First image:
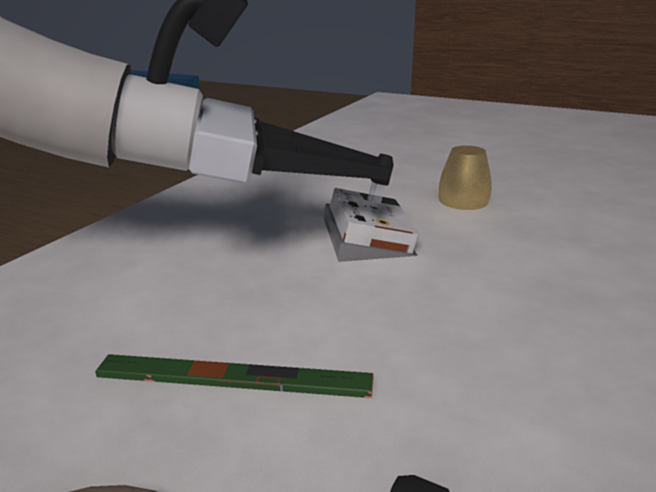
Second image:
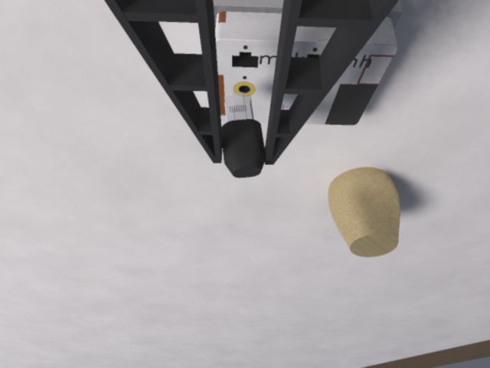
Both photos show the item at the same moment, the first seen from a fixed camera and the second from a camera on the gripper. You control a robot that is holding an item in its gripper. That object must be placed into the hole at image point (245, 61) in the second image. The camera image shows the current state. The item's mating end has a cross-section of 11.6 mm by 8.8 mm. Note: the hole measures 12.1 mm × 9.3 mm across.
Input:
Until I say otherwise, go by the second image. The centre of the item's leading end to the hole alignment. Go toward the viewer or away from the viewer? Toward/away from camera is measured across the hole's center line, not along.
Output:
toward
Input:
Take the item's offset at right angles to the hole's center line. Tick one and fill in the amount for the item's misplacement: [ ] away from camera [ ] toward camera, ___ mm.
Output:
Away from camera, 6.2 mm
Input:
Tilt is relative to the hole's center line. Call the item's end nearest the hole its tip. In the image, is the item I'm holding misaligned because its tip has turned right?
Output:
No
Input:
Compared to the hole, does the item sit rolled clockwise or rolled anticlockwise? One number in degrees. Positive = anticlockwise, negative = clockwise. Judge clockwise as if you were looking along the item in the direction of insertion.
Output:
0
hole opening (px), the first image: (360, 218)
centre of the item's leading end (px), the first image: (374, 201)
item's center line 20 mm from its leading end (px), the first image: (380, 176)
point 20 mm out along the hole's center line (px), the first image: (367, 195)
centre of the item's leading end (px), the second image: (237, 100)
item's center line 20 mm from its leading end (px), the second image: (242, 137)
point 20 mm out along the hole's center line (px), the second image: (244, 96)
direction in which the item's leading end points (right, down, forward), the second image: [-0.11, -0.90, 0.42]
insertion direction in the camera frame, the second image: [0.02, -0.90, 0.43]
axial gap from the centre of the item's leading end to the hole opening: 0.0171 m
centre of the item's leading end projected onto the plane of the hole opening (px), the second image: (238, 71)
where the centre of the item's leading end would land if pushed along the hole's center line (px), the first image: (368, 221)
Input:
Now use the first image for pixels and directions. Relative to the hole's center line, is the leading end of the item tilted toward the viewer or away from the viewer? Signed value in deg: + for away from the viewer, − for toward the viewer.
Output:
-8
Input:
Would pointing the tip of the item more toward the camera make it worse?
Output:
Yes
